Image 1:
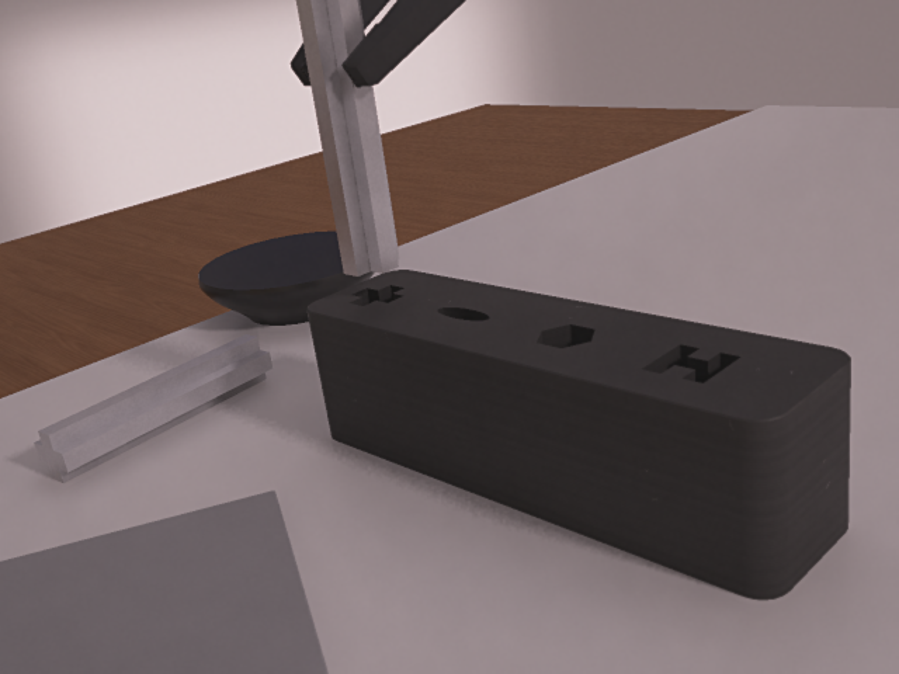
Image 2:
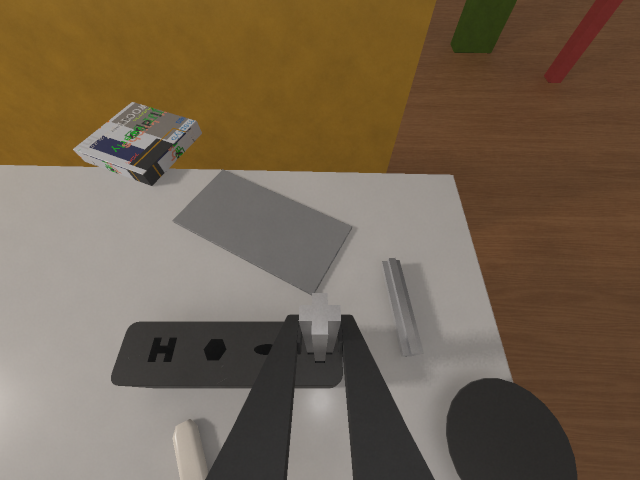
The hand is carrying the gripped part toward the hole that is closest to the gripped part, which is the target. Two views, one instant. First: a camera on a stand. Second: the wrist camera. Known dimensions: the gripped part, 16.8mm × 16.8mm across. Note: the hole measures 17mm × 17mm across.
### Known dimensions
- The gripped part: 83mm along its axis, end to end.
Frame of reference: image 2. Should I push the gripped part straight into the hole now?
Yes. It's lined up and straight, so push it straight in.
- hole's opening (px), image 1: [377, 295]
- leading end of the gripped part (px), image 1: [372, 266]
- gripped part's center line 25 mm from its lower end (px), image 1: [358, 184]
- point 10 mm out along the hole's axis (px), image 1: [371, 264]
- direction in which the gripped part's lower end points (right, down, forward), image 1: [0.13, 0.92, 0.36]
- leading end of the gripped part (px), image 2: [320, 347]
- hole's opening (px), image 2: [320, 349]
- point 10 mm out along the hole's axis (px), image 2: [320, 347]
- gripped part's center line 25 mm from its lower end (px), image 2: [320, 340]
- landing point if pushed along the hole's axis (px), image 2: [320, 349]
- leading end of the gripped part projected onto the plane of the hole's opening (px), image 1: [376, 295]
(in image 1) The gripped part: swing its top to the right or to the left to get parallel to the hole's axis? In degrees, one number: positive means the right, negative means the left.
-0.1
